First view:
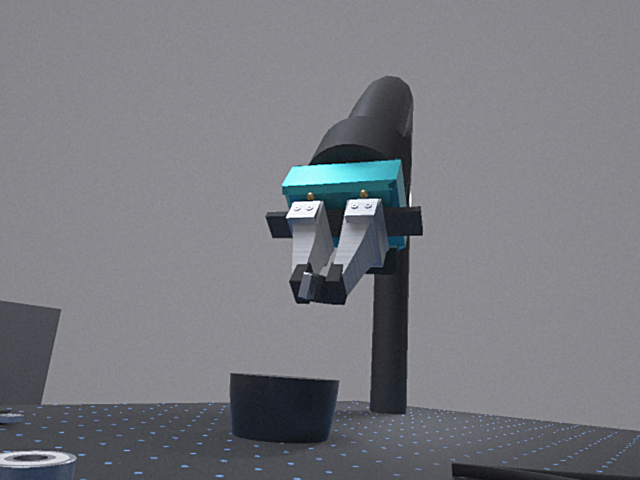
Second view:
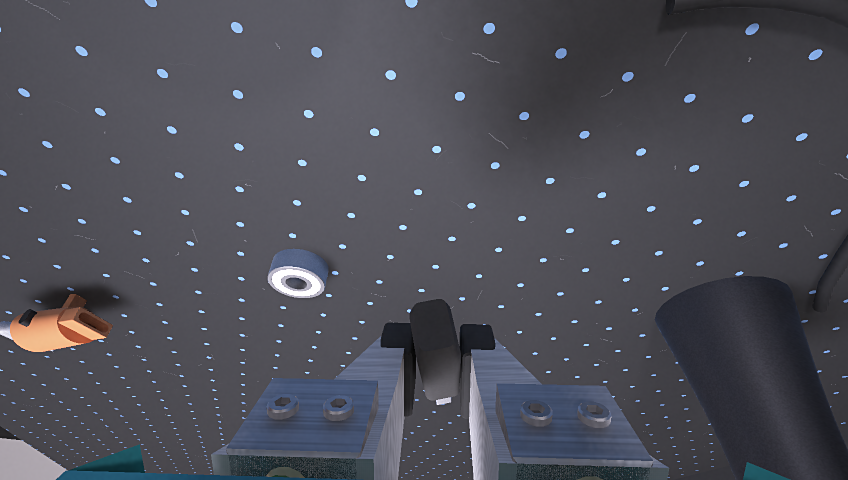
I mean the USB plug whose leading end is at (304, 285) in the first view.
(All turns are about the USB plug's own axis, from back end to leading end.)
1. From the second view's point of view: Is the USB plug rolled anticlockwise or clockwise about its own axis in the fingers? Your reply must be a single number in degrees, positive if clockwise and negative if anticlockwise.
-12
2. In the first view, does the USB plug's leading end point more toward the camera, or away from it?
toward
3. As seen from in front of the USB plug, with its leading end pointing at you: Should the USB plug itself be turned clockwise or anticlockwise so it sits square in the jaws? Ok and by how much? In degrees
anticlockwise, 12°
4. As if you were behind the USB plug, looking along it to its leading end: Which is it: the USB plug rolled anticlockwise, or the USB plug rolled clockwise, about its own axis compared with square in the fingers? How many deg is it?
anticlockwise, 12°
